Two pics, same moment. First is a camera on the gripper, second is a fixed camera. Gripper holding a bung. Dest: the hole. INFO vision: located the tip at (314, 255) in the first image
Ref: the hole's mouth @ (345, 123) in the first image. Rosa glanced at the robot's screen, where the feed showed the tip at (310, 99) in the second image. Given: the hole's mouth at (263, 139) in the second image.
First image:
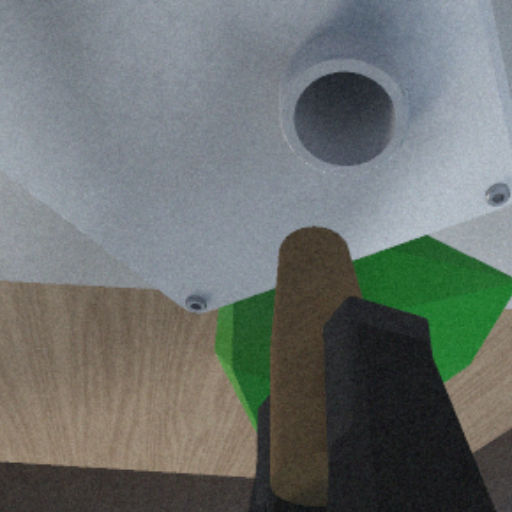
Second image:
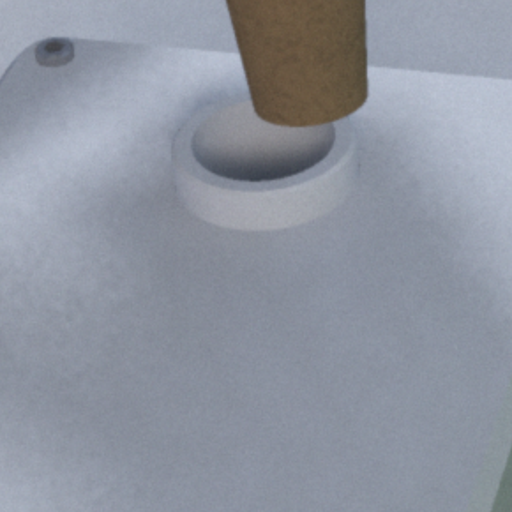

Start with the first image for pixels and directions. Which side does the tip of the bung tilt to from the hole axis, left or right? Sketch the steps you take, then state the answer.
Tip at (314, 255)
10 mm back along its center line: (319, 304)
If it were straight, that would be at (316, 309)
The difference has a component of 3.6 px right
At about 7.06 px/mm, that's 3.6 / 7.06 = 0.5 mm
Its rear end leans asin(0.5 / 10) = 3° that way, so its tip points left
So: left
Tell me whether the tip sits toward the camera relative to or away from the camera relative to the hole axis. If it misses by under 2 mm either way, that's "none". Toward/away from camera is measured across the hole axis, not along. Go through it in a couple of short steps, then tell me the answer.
The first image: tip at (314, 255), hole at (345, 123)
The second image: tip at (310, 99), hole at (263, 139)
Let g be the gap along the axis, d the offset away from the first image's camera, and s the offset to the right in the first image
s ≈ -5.4 mm
In the first image it looks 17.2 mm out along the axis: 0.6 g + 0.8 d + 0.04 s = 17.2
In the second image it looks 3.1 mm out along the axis: 0.82 g - 0.41 d + 0.39 s = 3.1
Solving: g = 12.5 mm, d = 12.4 mm
So: away
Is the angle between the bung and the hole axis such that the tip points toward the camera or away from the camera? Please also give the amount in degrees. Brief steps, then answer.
Tip at (314, 255)
10 mm back along its center line: (319, 304)
If it were straight, that would be at (316, 309)
The difference has a component of 5.2 px toward the camera
At about 4.29 px/mm, that's 5.2 / 4.29 = 1.2 mm
Its rear end leans asin(1.2 / 10) = 7° that way, so its tip points away from the camera
So: away, 7°
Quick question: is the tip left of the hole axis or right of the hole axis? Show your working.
Tip at (314, 255), hole at (345, 123)
Gap along the axis ≈ 12.5 mm
Pushed straight in, it lands at (312, 194)
Its miss has a component of 35.9 px left
Scale that way ≈ 6.67 px/mm
Offset = 35.9 / 6.67 = 5.4 mm
So: left
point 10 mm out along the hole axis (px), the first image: (349, 174)
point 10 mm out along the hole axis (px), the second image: (254, 53)
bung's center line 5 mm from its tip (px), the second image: (303, 50)
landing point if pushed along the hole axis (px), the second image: (320, 210)
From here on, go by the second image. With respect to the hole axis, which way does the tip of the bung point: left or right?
right
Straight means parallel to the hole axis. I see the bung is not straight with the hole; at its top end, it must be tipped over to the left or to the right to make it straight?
It must be tipped to the right.
